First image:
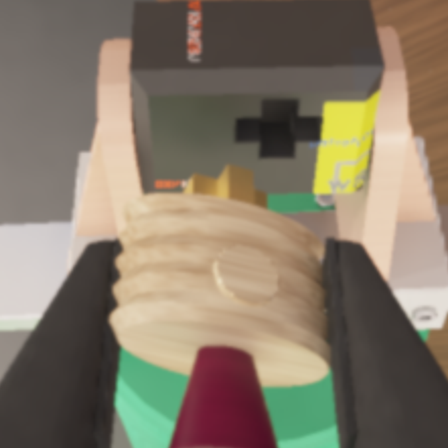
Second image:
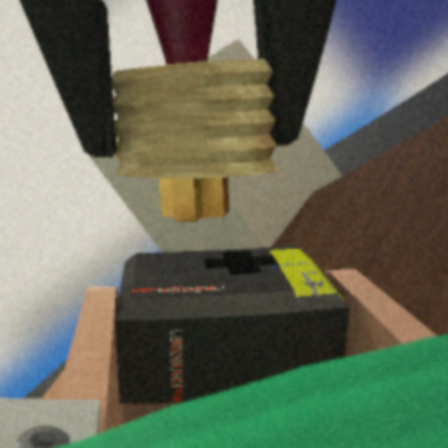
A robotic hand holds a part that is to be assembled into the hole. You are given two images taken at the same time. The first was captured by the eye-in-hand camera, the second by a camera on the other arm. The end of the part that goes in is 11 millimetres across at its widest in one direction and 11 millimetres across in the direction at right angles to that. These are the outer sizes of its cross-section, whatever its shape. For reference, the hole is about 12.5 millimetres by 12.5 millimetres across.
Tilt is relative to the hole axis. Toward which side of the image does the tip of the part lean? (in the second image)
Right

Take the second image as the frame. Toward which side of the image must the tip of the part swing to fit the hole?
Left

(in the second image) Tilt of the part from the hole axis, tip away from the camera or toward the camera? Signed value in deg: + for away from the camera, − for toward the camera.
-2

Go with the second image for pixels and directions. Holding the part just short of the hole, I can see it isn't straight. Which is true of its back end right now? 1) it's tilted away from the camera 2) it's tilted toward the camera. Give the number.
1

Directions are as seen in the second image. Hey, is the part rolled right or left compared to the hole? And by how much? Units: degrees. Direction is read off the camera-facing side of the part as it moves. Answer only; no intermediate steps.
left, 22°
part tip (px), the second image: (195, 214)

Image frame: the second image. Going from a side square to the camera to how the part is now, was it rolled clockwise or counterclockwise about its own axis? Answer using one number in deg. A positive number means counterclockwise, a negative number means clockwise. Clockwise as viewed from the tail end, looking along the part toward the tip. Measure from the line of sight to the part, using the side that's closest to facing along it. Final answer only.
-19

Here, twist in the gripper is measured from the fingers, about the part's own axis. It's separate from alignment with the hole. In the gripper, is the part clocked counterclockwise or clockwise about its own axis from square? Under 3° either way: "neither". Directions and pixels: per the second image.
clockwise
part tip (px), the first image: (225, 190)
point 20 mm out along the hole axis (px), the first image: (289, 245)
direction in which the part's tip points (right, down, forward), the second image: [0.07, 1.00, 0.05]
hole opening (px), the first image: (278, 130)
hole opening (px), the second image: (240, 261)

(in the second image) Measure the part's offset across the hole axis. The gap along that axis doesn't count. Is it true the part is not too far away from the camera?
Yes
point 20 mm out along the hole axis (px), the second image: (240, 149)
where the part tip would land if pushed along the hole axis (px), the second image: (196, 267)
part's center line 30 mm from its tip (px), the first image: (225, 394)
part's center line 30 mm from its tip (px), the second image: (184, 36)
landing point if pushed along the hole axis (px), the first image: (223, 139)

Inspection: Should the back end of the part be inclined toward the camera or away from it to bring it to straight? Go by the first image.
The back end should be inclined 2° away from the camera.
